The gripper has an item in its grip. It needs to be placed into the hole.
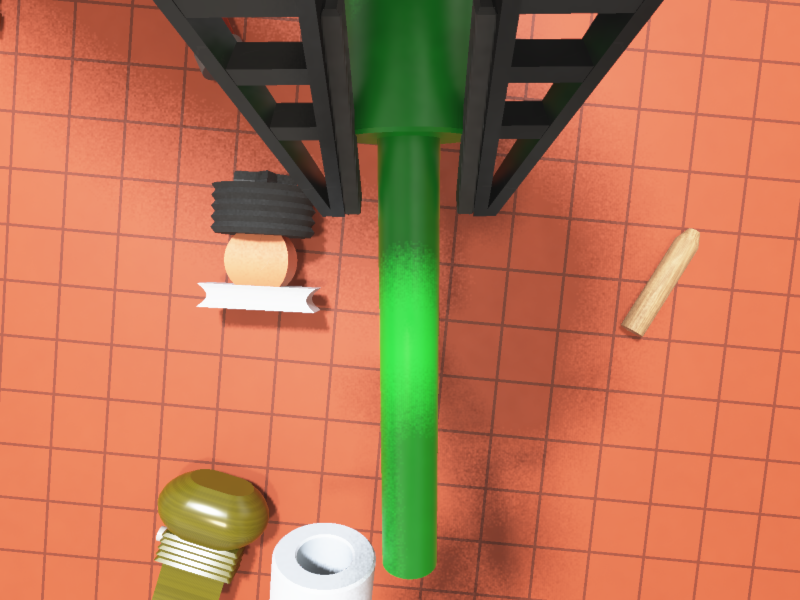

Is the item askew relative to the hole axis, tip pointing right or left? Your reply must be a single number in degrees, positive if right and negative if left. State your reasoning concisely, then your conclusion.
Tip at [409, 560]
50 mm back along its center line: [408, 231]
If it were straight, that would be at [449, 234]
The difference has a component of 39.9 px left
At about 7.45 px/mm, that's 39.9 / 7.45 = 5.4 mm
Its back end leans asin(5.4 / 50) = 6° that way, so its tip points right
Answer: 6
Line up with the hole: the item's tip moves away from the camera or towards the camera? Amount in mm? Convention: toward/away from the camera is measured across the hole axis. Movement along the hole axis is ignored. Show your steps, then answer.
Tip at [409, 560], hole at [325, 553]
Gap along the axis ≈ 0.6 mm
Pushed straight in, it lands at [409, 563]
Its miss has a component of 2.1 px towards the camera
Scale that way ≈ 4.51 px/mm
Offset = 2.1 / 4.51 = 0.5 mm
Answer: Away, 0.5 mm
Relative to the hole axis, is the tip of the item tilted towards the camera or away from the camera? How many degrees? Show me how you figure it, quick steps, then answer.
If it were straight, the item would be seen about 52° from end-on
It's seen about 54° from end-on
Its back end leans 54 - 52 = 2° away from the camera, so its tip points towards the camera
Answer: Towards, 2°
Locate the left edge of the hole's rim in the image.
[297, 550]
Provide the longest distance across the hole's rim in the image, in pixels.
56 px
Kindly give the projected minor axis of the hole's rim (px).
38 px
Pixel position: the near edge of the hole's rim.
[320, 573]
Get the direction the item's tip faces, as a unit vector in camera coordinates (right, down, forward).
[0.01, 0.98, 0.18]
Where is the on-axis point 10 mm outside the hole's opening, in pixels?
[329, 495]
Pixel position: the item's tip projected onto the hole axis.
[325, 550]
